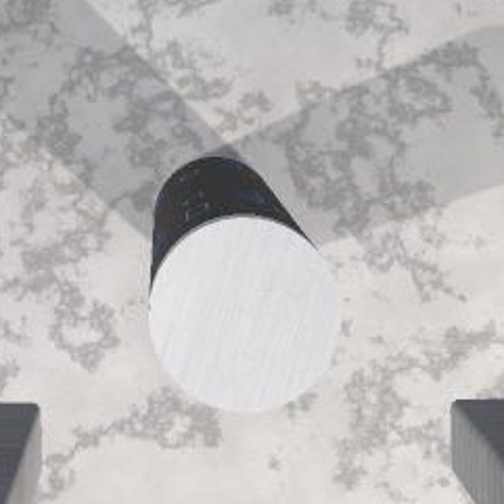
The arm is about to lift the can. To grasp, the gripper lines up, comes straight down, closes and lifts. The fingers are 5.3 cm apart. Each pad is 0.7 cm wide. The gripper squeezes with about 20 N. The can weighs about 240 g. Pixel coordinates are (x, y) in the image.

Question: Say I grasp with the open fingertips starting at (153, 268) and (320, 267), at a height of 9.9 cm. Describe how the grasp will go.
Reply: A finger hits the can on the way in.
